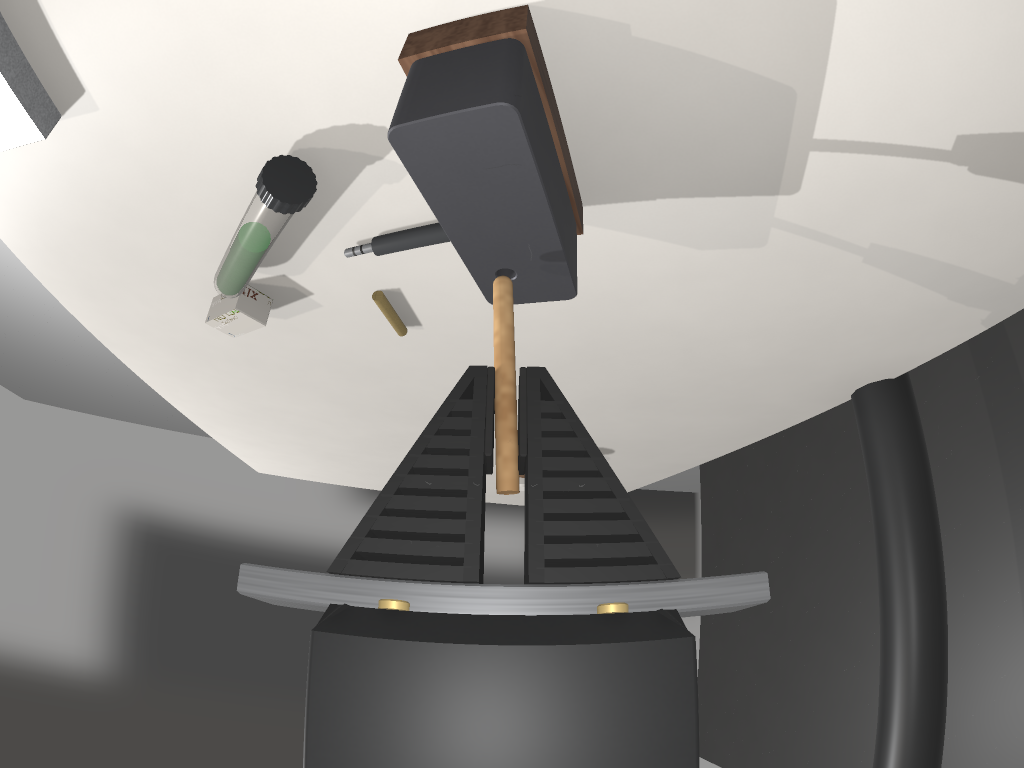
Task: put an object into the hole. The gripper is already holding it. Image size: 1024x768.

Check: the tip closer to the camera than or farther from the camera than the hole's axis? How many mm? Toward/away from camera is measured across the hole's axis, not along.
6 mm closer
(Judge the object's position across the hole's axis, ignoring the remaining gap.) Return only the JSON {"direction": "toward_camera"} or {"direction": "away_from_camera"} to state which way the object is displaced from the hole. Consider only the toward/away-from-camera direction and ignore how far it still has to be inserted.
{"direction": "toward_camera"}
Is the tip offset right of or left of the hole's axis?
left
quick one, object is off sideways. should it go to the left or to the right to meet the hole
to the right
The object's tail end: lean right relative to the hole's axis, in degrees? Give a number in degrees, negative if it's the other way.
+4.8
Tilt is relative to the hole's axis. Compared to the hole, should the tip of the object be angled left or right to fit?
Right.
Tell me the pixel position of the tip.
(502, 277)
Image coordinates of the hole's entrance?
(506, 274)
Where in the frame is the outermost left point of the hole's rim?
(496, 274)
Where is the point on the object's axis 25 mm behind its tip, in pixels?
(504, 369)
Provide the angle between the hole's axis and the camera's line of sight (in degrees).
56.3
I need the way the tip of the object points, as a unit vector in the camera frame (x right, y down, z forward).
[-0.03, -0.92, 0.38]
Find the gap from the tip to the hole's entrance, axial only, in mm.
5
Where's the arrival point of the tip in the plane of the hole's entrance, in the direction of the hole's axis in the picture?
(503, 261)
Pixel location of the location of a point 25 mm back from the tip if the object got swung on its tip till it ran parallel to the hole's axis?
(495, 370)
